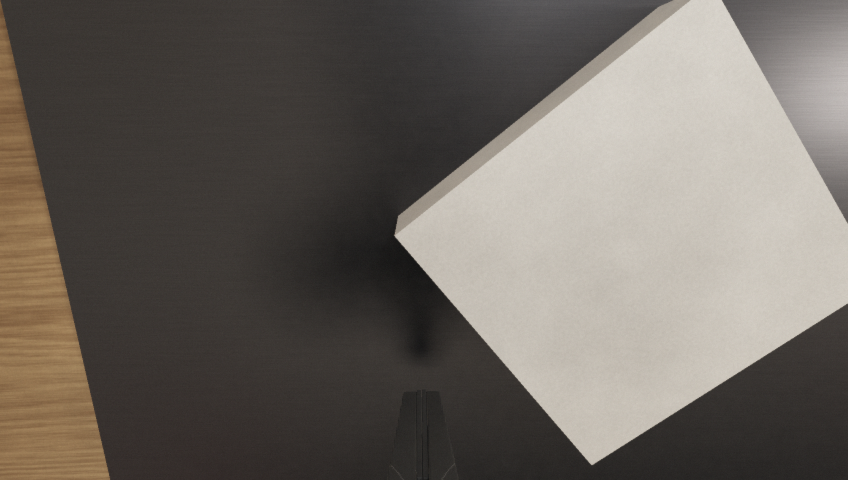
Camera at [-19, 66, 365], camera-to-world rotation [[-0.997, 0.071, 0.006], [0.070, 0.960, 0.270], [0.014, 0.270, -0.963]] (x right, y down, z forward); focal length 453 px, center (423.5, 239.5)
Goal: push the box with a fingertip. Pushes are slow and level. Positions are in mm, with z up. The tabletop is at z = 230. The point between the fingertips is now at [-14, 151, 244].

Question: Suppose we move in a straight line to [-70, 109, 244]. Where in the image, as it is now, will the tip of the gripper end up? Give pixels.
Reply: [609, 259]

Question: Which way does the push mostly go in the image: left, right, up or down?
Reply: right

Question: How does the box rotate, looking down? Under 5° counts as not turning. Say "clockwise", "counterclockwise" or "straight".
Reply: straight

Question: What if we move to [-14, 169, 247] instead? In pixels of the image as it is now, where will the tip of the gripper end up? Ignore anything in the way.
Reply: [425, 454]

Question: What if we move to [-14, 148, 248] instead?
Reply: [421, 398]
